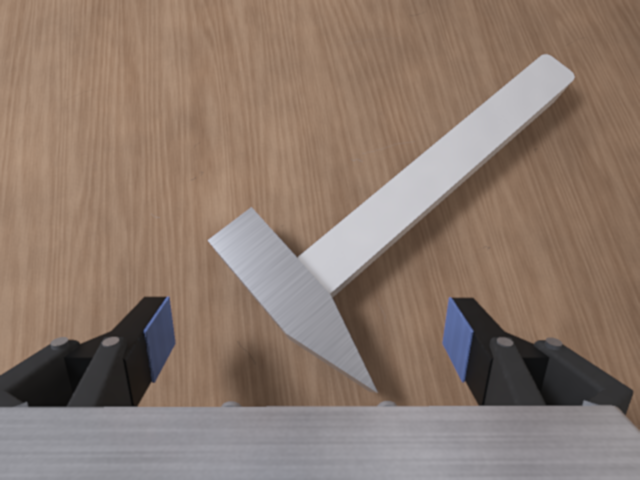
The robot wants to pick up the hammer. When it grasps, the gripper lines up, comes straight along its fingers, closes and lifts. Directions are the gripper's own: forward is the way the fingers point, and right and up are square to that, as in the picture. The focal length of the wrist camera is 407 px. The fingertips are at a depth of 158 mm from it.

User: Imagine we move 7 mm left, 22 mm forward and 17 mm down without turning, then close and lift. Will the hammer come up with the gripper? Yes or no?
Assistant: Yes
